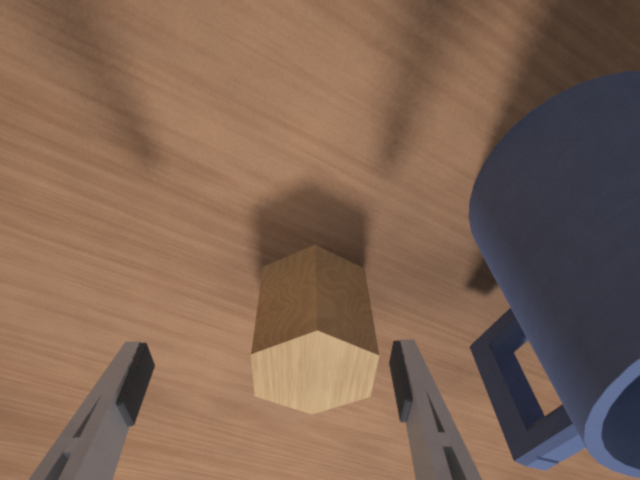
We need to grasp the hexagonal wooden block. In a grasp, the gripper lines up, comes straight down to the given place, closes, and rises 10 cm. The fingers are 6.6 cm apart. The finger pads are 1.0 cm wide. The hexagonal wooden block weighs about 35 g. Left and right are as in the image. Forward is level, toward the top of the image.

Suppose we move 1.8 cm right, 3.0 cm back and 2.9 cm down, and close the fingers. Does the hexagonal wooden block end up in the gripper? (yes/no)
yes

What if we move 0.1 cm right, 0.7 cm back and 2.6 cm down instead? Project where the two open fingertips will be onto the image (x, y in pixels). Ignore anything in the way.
[183, 303] and [379, 302]

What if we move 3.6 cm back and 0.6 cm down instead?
[183, 405] and [376, 402]
